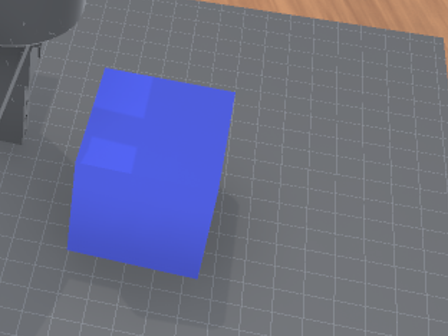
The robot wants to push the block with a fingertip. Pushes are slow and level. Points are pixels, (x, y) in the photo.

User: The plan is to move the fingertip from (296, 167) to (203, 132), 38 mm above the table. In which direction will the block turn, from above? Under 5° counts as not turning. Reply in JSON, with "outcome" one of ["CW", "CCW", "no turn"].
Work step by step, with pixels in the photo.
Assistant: In the photo, it goes mostly left.
The center of mass is at (150, 171). Projected to the push's height, it's at (154, 148).
The push's line passes above the center of mass.
Pushing left, above the center of mass, turns it counterclockwise.
Answer: {"outcome": "CCW"}
